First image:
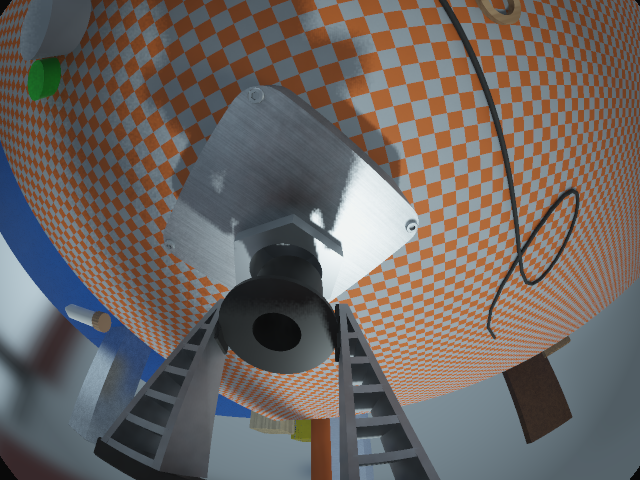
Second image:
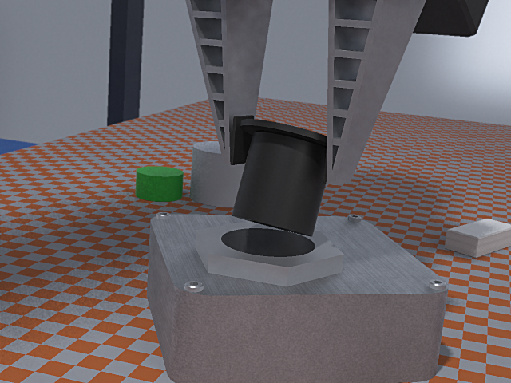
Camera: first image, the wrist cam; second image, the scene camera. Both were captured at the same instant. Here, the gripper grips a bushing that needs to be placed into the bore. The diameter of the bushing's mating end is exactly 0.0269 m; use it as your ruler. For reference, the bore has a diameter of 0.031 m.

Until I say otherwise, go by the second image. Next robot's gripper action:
Tilt the bushing's rear end 9.7° left and 17.3° closer to the camera, pivoting on its leading end. Shift the bushing 2.5 mm farther from the camera. Then push it straight in.
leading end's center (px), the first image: (289, 286)
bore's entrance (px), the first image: (285, 273)
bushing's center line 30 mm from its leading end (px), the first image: (276, 332)
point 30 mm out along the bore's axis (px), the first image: (277, 334)
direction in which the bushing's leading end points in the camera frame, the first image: [0.00, -0.27, 0.96]
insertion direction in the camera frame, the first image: [-0.02, -0.58, 0.82]
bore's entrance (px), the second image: (268, 241)
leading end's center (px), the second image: (271, 226)
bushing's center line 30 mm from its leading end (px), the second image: (295, 136)
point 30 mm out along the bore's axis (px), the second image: (275, 151)
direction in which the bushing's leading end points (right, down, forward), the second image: [-0.25, 0.97, -0.06]
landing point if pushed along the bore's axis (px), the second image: (270, 244)
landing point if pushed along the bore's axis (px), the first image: (290, 276)
